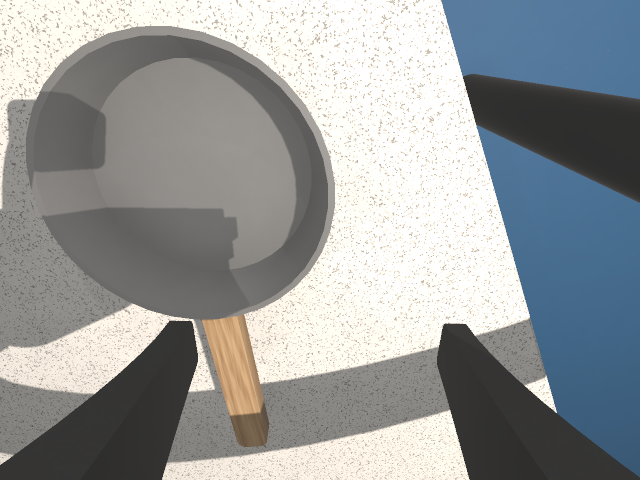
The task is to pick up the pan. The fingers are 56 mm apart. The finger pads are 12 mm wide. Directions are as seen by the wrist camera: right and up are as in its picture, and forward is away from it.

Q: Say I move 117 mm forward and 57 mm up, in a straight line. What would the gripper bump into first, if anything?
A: Nothing

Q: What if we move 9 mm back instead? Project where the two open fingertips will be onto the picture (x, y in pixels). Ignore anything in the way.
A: (181, 351) and (453, 354)

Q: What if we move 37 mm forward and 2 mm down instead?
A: (232, 316) and (404, 317)

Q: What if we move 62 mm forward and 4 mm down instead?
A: (246, 309) and (390, 311)

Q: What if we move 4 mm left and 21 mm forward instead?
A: (205, 320) and (402, 322)

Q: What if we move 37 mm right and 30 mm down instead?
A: (354, 472) and (598, 474)

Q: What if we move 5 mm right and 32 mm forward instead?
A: (245, 313) and (425, 315)

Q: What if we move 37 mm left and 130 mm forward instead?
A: (203, 280) and (303, 281)
